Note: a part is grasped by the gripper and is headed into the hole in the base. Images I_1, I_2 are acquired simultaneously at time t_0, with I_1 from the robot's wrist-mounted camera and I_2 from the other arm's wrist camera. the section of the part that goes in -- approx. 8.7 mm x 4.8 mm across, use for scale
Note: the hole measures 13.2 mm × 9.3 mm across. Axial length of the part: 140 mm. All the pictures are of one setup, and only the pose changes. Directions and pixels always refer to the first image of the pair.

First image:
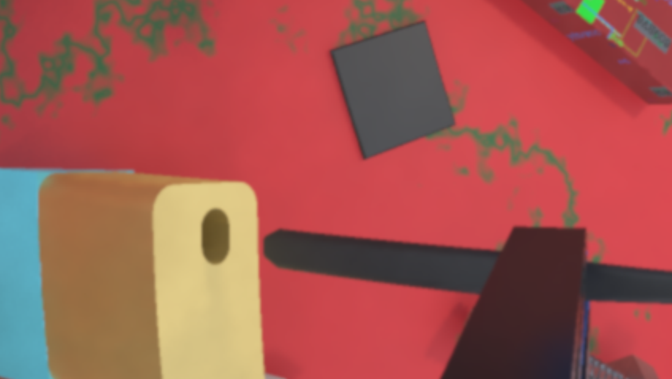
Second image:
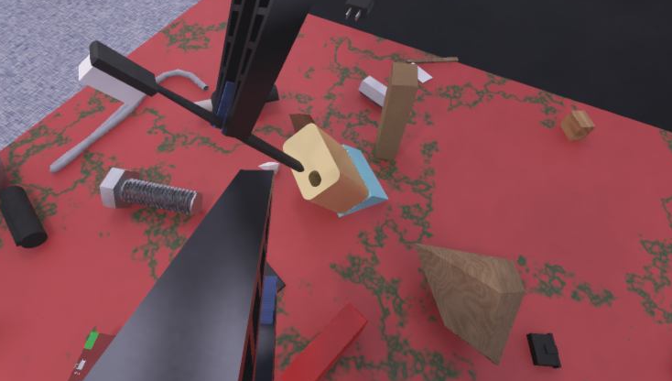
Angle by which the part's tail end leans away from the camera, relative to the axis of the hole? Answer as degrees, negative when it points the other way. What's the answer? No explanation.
0
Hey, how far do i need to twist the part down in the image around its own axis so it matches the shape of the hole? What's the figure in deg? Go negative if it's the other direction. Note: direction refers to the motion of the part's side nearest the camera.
0
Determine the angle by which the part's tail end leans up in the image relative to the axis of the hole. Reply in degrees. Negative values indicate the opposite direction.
0
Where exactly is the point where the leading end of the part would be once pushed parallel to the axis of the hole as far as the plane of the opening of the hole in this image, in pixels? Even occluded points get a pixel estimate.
(209, 238)
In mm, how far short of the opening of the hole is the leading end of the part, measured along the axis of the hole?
20 mm

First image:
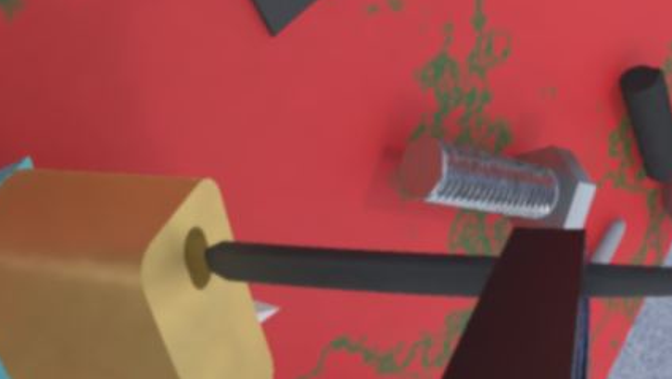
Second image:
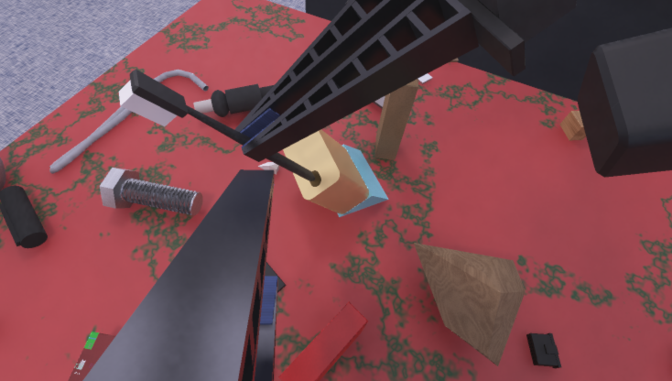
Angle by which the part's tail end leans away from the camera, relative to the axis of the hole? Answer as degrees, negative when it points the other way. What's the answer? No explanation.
0
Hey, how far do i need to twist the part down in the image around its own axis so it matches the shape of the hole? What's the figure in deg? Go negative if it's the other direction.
0
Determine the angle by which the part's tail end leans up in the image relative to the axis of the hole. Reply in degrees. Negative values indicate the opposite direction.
0
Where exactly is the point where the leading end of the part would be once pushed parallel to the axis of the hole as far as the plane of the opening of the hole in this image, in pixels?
(198, 258)
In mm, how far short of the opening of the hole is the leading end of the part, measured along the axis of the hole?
3 mm

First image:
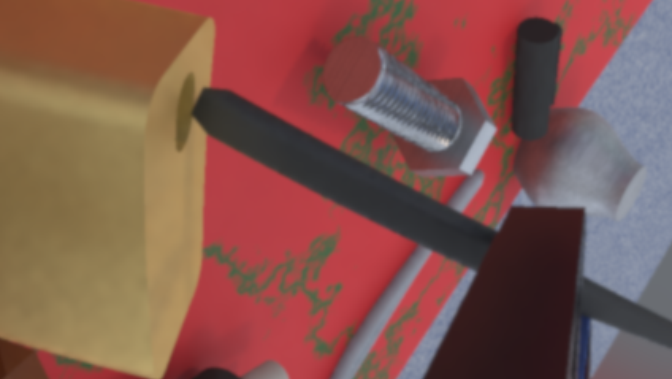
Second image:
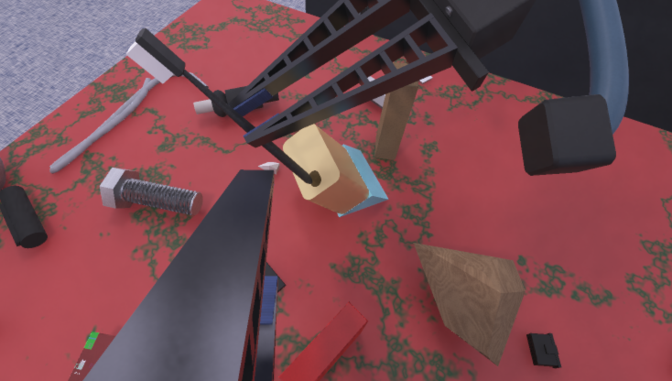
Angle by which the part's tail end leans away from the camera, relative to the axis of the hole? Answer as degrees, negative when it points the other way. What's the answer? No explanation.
9
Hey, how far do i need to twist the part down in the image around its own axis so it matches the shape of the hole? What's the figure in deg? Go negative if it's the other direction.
3
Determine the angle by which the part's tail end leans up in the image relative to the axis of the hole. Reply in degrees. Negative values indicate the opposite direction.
-16
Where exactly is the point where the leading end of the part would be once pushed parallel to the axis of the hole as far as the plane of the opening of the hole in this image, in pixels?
(191, 99)
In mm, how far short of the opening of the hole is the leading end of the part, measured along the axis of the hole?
1 mm

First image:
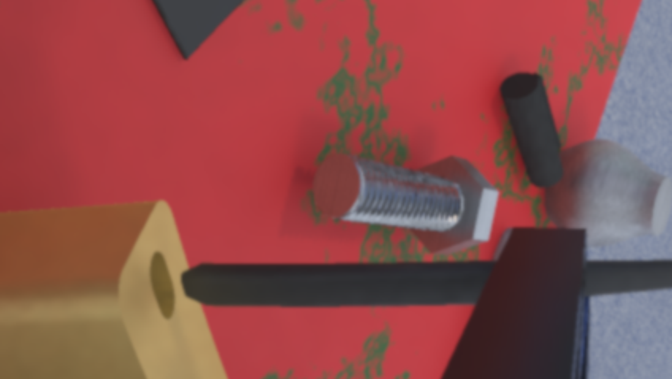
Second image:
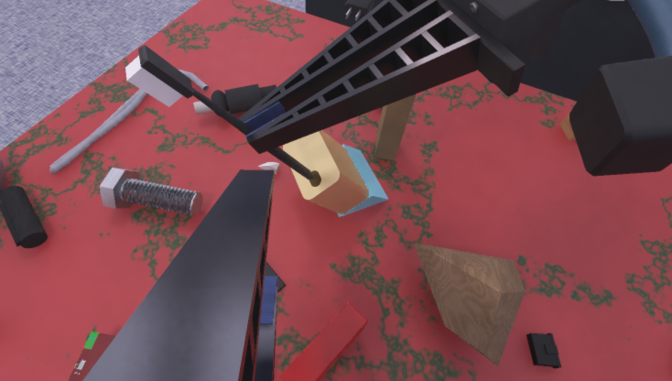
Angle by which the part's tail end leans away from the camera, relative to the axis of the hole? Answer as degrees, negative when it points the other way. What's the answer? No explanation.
-2
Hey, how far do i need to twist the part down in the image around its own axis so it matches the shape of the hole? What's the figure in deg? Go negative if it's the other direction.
-2
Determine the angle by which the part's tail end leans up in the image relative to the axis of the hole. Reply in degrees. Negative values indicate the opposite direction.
-4
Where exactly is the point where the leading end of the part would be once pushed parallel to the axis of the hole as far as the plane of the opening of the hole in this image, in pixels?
(162, 285)
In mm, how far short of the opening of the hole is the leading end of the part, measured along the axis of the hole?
5 mm

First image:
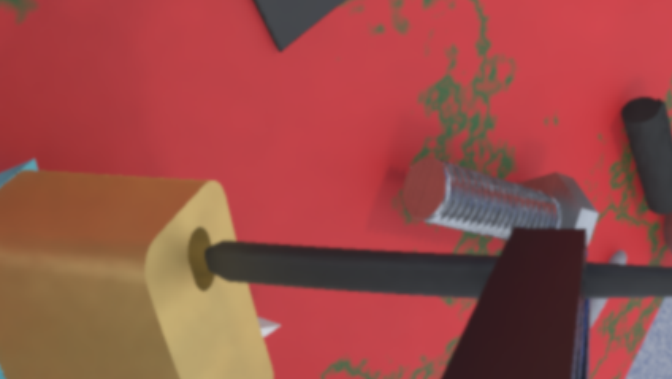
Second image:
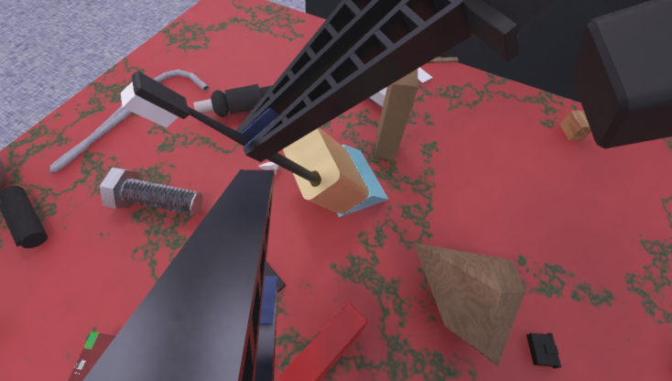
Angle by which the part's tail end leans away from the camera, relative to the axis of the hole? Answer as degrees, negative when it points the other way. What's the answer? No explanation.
0
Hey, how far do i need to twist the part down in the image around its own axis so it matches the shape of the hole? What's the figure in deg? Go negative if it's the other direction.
0
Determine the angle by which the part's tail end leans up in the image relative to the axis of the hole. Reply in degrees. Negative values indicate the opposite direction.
0
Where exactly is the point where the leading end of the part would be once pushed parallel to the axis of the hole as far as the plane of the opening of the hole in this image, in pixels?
(202, 258)
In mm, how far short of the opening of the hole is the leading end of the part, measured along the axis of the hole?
2 mm
